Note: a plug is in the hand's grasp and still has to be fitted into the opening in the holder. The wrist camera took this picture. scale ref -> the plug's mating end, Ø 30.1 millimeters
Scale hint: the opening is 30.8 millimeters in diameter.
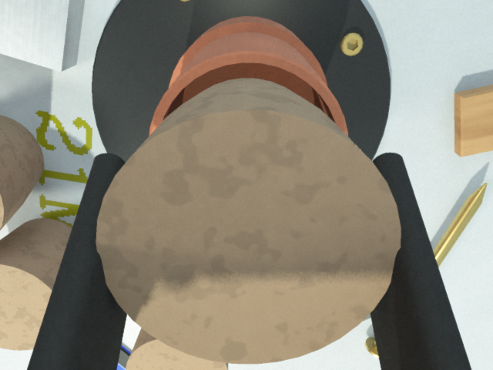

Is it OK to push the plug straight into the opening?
Yes. It's lined up and straight, so slide it straight in.

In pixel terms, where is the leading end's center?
(247, 156)

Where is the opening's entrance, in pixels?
(248, 155)

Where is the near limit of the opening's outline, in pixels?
(248, 62)

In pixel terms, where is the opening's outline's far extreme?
(248, 232)

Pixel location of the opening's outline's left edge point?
(158, 155)

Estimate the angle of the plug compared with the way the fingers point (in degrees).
25

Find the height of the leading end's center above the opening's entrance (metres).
0.000

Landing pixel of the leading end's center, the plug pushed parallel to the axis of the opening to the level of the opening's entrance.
(247, 155)
